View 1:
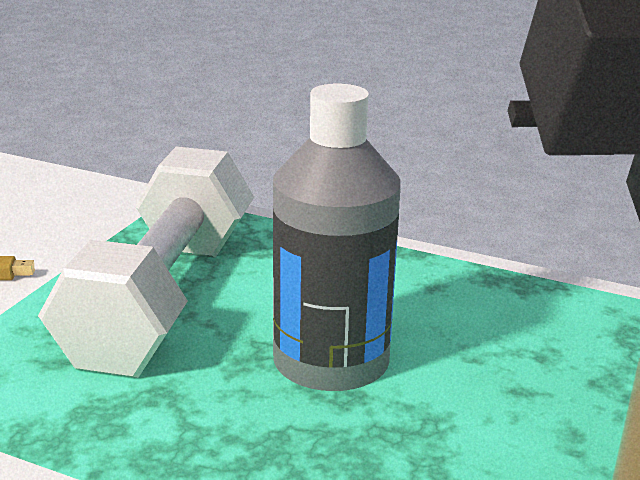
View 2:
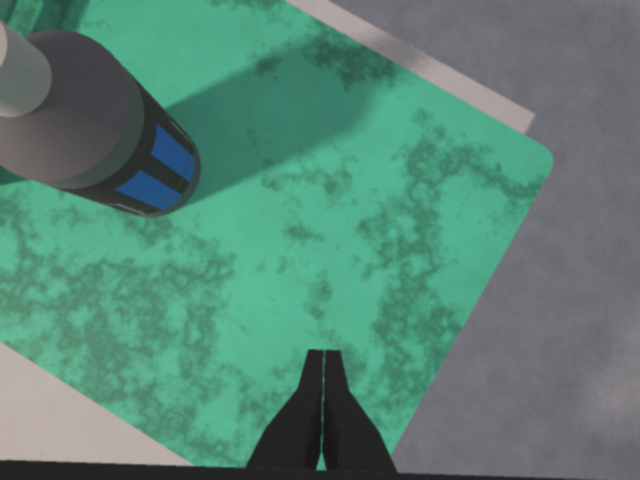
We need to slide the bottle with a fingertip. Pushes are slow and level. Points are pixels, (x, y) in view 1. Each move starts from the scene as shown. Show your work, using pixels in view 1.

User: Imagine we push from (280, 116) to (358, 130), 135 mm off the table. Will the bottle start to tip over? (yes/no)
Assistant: Center of mass: (334, 257)
The push is 135 mm up, and the edge of the base is 32 mm past the center of mass.
Tipping takes table friction over about 0.2, and most tables have more.
Answer: yes

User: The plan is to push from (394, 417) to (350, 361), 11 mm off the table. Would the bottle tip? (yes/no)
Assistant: Center of mass: (334, 257)
The push is 11 mm up, and the edge of the base is 32 mm past the center of mass.
Tipping takes table friction over about 2.9, and most tables have less.
Answer: no
